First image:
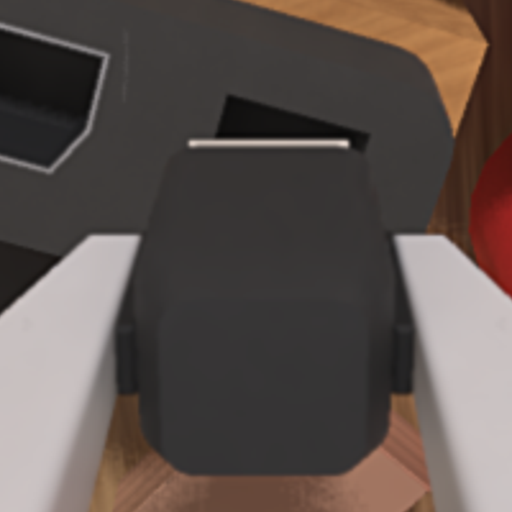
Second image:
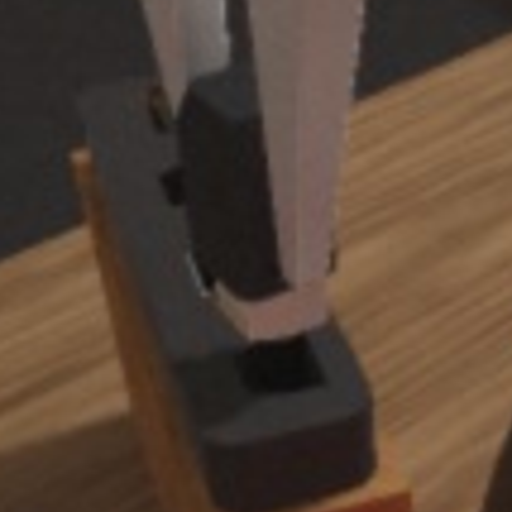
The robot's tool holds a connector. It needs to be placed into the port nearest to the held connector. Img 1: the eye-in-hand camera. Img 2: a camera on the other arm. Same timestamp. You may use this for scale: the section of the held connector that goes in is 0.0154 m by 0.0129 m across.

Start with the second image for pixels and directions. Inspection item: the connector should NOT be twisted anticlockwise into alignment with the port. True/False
True

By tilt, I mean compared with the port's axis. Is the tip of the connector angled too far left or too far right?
Too far left

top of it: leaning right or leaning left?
right

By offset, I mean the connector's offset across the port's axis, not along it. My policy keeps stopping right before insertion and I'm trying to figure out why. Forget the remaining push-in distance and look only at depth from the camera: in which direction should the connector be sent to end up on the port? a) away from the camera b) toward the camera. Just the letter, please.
b
